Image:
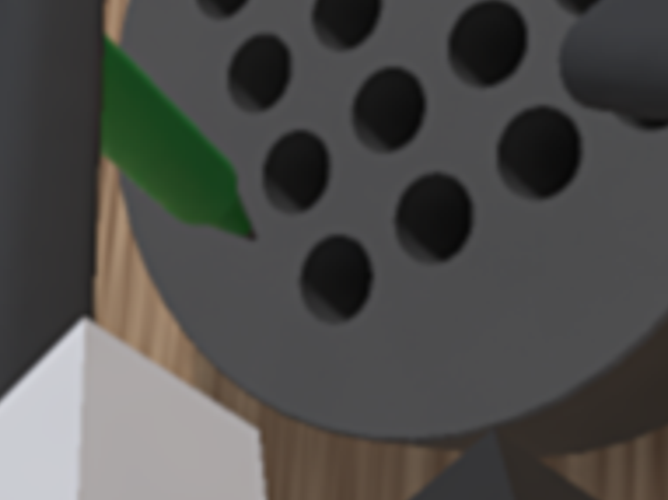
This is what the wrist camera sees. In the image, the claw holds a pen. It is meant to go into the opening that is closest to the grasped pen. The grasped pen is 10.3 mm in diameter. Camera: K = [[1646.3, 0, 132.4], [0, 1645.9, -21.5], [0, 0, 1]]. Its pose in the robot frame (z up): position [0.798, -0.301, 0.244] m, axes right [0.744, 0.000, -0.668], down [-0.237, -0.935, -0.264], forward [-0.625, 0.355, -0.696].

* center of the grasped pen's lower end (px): x=253, y=237
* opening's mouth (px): x=335, y=279
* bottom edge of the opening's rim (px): x=326, y=323
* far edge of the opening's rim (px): x=300, y=270
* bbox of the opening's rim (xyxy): [299, 234, 373, 324]
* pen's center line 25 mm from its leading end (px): x=197, y=184
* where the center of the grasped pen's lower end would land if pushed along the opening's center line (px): x=349, y=261
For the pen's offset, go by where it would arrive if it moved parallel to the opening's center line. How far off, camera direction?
1.8 mm too close to the camera.
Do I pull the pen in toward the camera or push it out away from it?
Push it out away from the camera, 1.8 mm.
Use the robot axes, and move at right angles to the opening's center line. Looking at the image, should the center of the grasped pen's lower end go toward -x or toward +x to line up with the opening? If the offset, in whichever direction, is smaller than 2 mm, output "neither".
-x
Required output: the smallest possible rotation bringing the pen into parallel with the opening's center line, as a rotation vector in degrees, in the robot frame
[5, -21, 0]
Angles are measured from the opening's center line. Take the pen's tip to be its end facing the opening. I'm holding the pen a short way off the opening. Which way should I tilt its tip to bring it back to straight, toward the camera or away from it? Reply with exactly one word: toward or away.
toward
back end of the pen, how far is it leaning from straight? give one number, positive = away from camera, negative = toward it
-19°
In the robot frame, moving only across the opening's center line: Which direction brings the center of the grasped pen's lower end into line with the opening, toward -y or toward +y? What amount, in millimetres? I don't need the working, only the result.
-y, 2.3 mm
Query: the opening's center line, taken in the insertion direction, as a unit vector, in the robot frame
[0.00, 0.00, -1.00]
